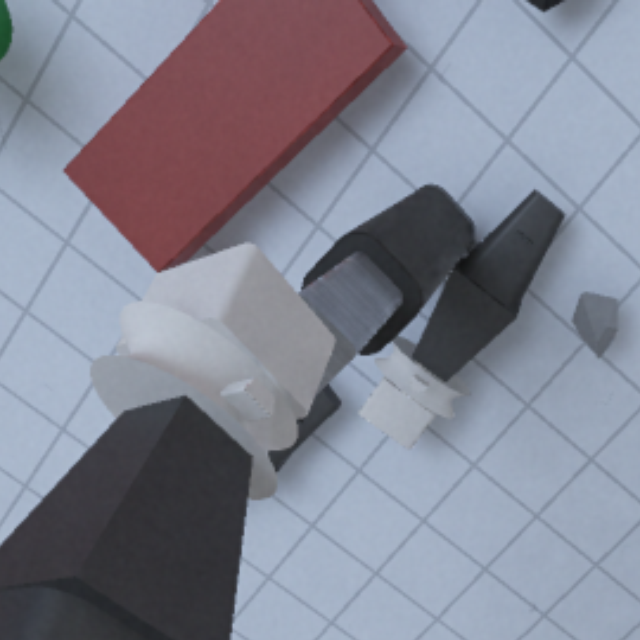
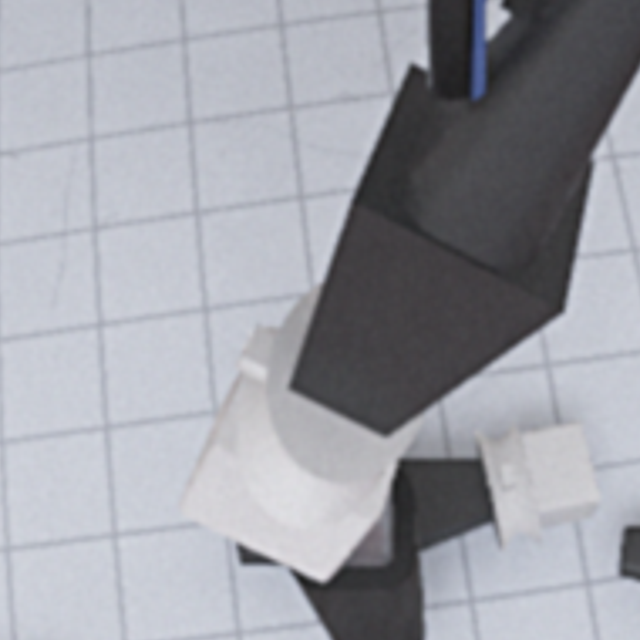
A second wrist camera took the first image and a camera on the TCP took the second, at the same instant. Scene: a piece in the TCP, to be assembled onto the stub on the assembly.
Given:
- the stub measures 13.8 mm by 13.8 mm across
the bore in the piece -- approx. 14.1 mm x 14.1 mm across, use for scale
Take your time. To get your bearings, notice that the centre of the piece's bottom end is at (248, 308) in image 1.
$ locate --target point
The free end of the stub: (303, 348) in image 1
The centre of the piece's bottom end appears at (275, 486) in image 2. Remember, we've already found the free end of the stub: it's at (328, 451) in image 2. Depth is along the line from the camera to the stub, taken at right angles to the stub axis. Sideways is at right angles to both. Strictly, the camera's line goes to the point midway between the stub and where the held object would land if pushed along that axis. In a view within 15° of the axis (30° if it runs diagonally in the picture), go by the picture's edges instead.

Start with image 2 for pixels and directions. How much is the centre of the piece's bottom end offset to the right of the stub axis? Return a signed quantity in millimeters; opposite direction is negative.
-8.0

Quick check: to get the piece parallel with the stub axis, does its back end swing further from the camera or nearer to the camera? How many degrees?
8.6° nearer

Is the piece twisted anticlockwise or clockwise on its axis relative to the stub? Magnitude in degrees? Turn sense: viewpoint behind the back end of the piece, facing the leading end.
19.8° clockwise

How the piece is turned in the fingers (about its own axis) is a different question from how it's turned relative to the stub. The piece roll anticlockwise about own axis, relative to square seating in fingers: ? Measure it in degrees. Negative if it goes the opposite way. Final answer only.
-15.2

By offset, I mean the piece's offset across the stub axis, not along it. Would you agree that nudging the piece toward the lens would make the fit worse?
Yes

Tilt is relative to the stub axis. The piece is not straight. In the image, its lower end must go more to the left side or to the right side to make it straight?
right

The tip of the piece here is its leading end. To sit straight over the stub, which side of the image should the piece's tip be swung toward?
Right

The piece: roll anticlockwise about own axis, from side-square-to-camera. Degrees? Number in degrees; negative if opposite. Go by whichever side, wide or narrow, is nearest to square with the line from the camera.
10.4
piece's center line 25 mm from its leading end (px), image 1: (186, 439)
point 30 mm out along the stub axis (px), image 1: (244, 401)
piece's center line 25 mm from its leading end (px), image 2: (355, 366)
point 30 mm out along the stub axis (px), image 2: (307, 378)
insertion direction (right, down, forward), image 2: [0.00, 0.33, 0.95]
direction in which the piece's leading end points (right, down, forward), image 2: [-0.43, 0.57, 0.70]
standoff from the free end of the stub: 17.1 mm
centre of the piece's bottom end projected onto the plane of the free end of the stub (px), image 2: (290, 518)
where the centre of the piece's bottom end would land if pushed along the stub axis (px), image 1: (282, 286)

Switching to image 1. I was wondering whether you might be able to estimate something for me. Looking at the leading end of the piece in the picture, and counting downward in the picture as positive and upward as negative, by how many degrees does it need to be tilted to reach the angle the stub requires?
+31.4°

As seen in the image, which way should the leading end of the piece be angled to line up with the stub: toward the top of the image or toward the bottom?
bottom
